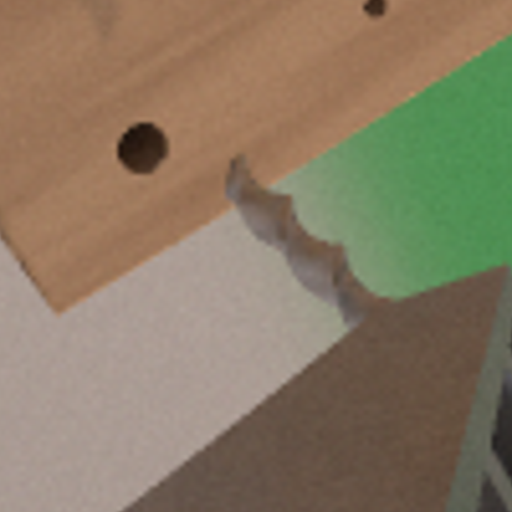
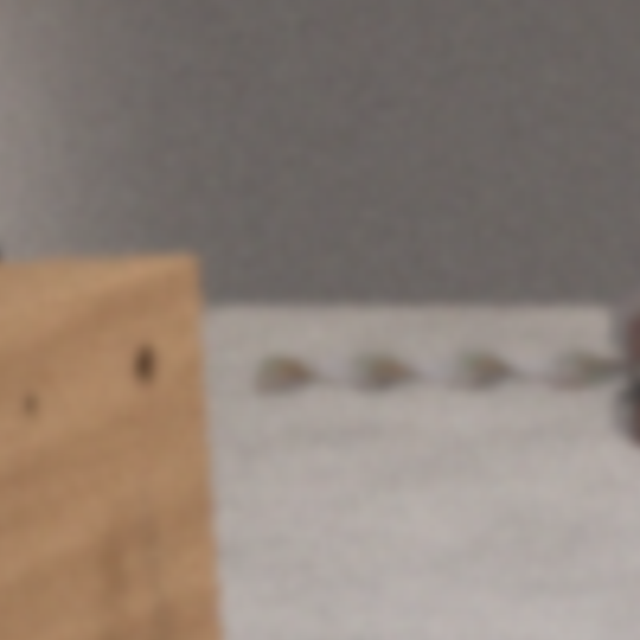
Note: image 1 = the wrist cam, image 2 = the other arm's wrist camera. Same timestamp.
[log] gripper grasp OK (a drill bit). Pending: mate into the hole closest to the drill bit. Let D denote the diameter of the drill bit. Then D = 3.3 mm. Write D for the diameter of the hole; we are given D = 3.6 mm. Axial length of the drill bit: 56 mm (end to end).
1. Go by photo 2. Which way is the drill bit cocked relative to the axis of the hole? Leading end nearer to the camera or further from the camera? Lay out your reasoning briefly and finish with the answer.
Leading end at (261, 373)
30 mm back along its center line: (624, 370)
If it were straight, that would be at (619, 373)
The difference has a component of 5.0 px further from the camera
At about 4.18 px/mm, that's 5.0 / 4.18 = 1.2 mm
Its tail end leans asin(1.2 / 30) = 2° that way, so its leading end points nearer to the camera
Answer: Nearer
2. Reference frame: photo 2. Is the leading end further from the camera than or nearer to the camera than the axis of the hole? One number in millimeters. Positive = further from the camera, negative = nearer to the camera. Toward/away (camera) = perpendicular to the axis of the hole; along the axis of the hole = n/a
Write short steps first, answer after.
Photo 2: leading end at (261, 373), hole at (146, 367)
Photo 1: leading end at (236, 178), hole at (142, 148)
Let g be the gap along the axis, d the offset away from photo 2's camera, and s the offset downward in photo 2
s ≈ 0.6 mm
In photo 2 it looks 9.2 mm out along the axis: 0.89 g + 0.46 d = 9.2
In photo 1 it looks -2.7 mm across the axis (down is positive): 0.9 d - 0.43 s = -2.7
Solving: g = 11.7 mm, d = -2.7 mm
Answer: -2.7
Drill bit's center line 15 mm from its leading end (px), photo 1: (325, 266)
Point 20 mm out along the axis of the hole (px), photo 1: (250, 248)
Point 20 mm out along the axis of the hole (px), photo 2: (370, 365)
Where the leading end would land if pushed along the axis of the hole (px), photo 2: (130, 375)
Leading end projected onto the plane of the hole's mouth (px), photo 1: (175, 125)
